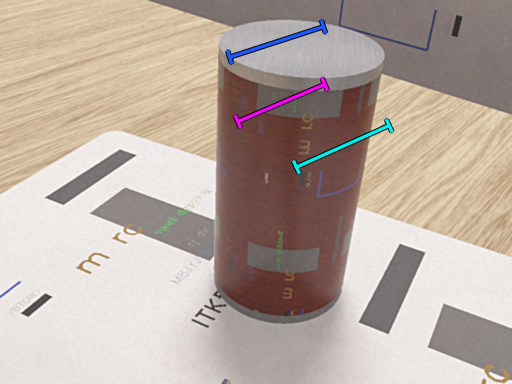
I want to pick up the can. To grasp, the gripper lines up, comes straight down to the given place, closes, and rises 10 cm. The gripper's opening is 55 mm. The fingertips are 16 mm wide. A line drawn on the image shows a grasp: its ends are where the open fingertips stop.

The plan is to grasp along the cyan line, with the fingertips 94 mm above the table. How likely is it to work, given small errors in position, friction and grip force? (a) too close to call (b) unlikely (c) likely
b
